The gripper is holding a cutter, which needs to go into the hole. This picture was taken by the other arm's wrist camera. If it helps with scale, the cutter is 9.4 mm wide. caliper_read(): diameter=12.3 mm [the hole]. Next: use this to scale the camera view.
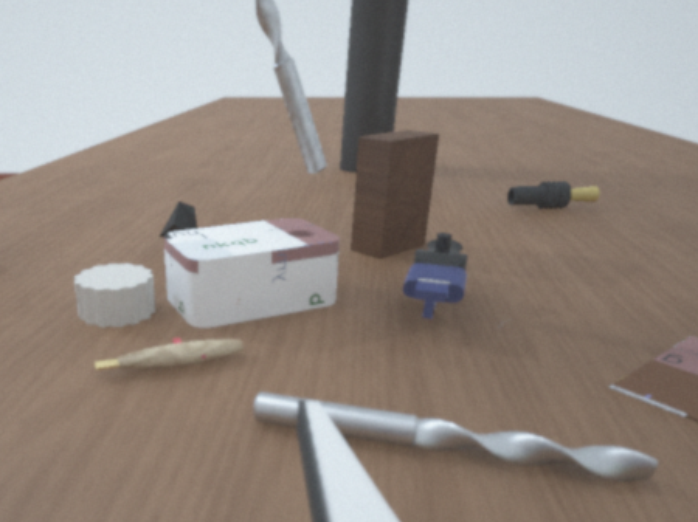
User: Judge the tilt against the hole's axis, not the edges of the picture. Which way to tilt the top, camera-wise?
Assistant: Away from the camera.
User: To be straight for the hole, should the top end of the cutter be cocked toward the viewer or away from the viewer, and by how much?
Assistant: Away from the viewer, 4°
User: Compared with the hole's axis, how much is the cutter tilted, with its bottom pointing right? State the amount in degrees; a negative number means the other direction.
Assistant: 20
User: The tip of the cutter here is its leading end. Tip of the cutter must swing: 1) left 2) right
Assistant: 1
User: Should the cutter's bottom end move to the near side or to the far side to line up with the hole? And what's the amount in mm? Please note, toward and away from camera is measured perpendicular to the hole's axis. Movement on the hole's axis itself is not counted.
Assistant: Unclear from this view: somewhere between 20.0 mm to the near side and 9.0 mm to the near side. A closer look or another angle would help.
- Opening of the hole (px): (301, 233)
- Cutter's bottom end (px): (317, 170)
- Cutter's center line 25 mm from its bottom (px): (300, 117)
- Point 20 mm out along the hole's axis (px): (303, 189)
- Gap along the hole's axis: 26.5 mm
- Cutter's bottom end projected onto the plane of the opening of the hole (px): (314, 226)
